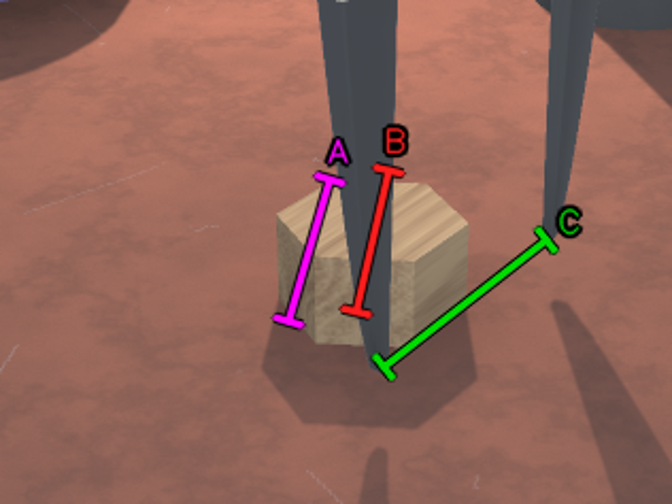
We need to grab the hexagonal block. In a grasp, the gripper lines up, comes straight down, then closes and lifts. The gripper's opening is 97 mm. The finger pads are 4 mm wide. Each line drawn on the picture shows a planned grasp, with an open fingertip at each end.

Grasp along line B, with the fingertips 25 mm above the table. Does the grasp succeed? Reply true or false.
true
